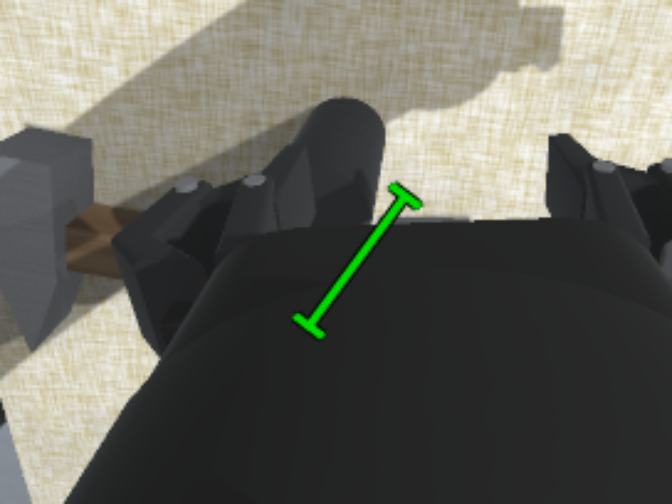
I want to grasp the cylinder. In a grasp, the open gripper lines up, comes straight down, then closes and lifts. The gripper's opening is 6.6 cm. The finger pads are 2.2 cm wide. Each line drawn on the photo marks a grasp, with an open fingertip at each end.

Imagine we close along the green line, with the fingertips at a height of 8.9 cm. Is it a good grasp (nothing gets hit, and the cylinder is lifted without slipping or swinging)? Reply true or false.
false
